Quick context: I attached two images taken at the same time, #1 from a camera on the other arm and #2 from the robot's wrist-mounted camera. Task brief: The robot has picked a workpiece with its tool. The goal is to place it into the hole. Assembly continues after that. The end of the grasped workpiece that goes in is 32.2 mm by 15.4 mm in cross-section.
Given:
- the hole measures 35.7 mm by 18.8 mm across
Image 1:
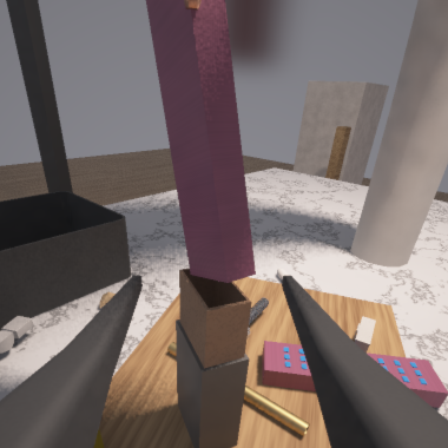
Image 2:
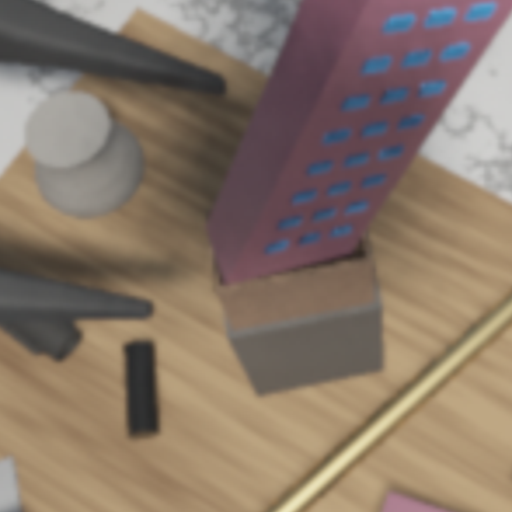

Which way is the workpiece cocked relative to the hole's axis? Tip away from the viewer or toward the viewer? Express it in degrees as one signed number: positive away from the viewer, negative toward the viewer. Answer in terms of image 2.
-2
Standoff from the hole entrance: 5.9 mm
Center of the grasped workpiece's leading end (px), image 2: (279, 240)
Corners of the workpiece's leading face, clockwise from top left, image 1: (190, 274), (215, 267), (255, 274), (227, 283)
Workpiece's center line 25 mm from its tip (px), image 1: (213, 221)
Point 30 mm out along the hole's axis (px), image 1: (216, 225)
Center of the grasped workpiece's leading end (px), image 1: (221, 274)
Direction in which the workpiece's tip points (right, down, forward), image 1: [0.14, 0.96, 0.24]
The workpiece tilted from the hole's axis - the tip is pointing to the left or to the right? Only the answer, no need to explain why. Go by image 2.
Left
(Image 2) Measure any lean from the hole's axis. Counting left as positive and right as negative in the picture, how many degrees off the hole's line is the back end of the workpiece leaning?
-20°
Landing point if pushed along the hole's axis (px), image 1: (220, 285)
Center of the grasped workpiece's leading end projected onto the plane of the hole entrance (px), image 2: (281, 248)
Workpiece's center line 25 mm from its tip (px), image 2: (306, 191)
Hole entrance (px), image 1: (212, 284)
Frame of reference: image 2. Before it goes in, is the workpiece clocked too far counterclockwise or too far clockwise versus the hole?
counterclockwise
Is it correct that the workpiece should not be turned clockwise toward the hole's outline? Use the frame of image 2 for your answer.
No
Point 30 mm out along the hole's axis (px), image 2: (276, 189)
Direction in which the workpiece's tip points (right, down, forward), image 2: [-0.35, 0.55, 0.76]
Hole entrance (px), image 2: (288, 235)
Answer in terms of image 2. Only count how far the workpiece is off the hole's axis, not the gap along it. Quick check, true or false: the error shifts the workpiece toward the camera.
True
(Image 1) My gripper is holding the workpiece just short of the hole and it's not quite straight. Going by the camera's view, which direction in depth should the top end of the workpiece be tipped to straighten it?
Toward the camera
